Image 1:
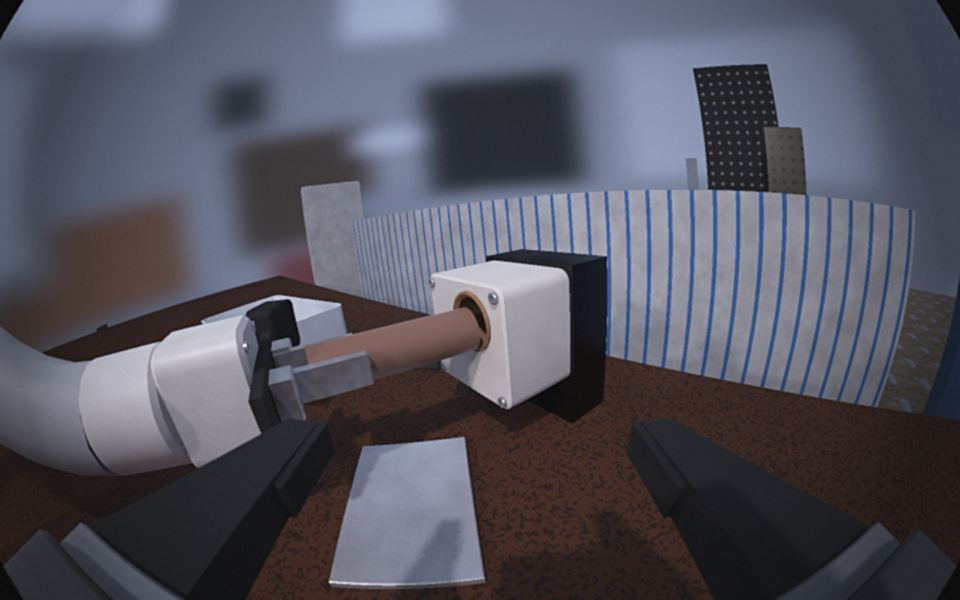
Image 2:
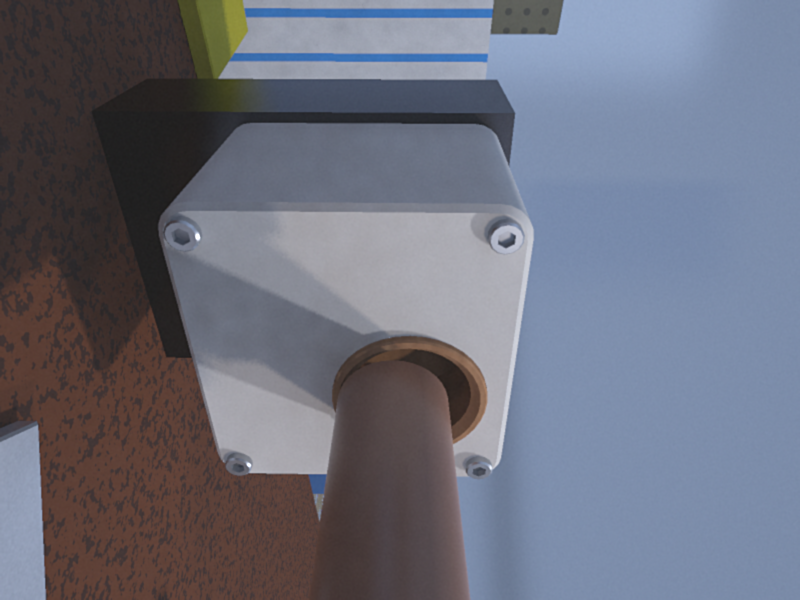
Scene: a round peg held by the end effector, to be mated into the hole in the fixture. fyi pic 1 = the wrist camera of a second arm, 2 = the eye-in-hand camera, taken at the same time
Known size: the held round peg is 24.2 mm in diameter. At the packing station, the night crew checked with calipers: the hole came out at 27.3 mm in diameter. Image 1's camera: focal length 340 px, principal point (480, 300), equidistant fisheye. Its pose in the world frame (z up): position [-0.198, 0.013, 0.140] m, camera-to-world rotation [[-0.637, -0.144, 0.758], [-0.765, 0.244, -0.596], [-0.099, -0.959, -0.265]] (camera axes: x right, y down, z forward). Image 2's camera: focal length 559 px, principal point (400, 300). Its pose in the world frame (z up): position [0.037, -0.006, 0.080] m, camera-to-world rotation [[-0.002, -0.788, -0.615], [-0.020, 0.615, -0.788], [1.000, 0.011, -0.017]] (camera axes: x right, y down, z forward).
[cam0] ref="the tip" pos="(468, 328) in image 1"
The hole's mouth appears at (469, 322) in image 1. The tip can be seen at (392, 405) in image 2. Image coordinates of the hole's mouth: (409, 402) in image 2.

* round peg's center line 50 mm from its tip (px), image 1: (380, 352)
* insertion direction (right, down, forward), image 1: [0.81, -0.23, 0.54]
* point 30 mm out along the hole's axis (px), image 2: (408, 524)
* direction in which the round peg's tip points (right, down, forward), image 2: [0.00, -0.50, 0.86]
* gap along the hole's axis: 0.0010 m
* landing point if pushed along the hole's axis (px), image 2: (393, 401)
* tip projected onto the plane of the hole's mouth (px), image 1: (469, 328)
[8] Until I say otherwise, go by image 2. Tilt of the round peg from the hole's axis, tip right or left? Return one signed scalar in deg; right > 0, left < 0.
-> -1
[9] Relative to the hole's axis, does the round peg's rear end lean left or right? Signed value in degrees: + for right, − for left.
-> 1
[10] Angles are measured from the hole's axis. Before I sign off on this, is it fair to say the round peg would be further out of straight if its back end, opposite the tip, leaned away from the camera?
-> No
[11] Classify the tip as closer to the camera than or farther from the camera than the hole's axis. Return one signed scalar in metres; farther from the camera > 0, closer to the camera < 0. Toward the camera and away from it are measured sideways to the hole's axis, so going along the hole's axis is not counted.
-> -0.0001
